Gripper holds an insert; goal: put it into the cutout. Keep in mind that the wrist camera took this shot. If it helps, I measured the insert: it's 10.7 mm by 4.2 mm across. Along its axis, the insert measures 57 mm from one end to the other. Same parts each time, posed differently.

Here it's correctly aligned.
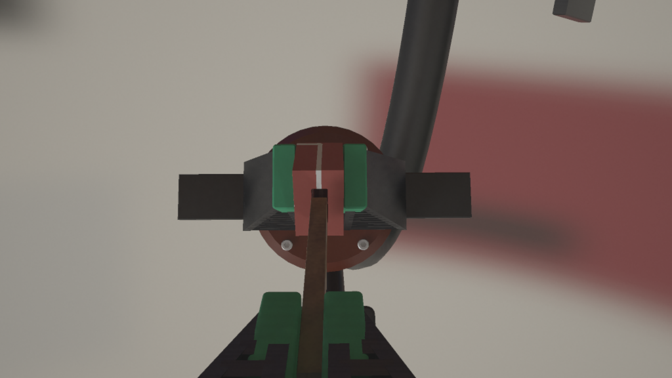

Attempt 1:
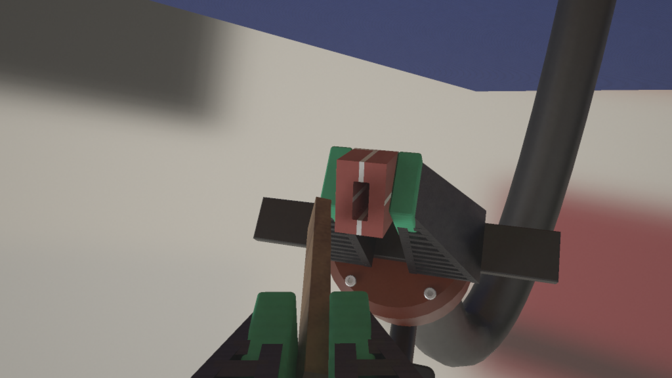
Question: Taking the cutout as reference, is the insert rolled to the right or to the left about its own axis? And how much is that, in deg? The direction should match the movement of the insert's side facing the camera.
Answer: 14° right
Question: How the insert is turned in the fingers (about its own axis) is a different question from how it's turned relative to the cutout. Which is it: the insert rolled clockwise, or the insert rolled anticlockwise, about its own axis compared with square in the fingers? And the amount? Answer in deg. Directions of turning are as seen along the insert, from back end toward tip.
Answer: 14° clockwise

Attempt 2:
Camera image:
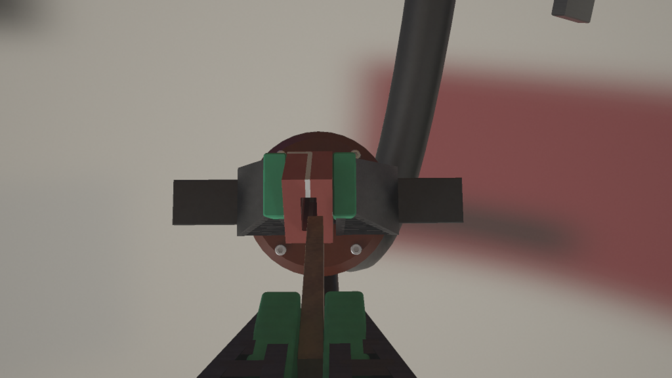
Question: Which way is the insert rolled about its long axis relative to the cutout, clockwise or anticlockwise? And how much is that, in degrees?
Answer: 0°
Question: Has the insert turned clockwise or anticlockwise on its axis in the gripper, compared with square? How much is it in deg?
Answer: 0°

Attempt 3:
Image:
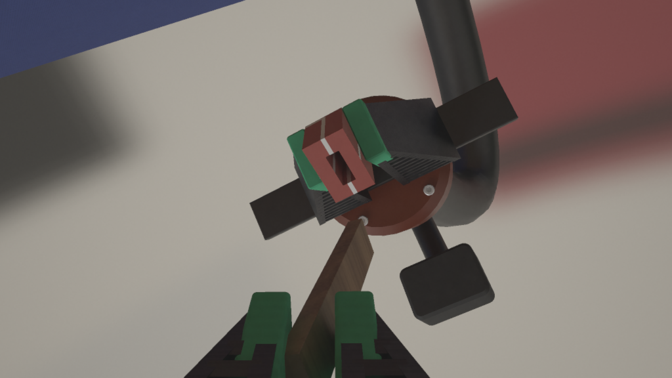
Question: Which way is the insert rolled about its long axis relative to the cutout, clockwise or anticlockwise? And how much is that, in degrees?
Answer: 8° clockwise
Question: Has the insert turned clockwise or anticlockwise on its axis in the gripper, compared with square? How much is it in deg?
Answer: 19° anticlockwise
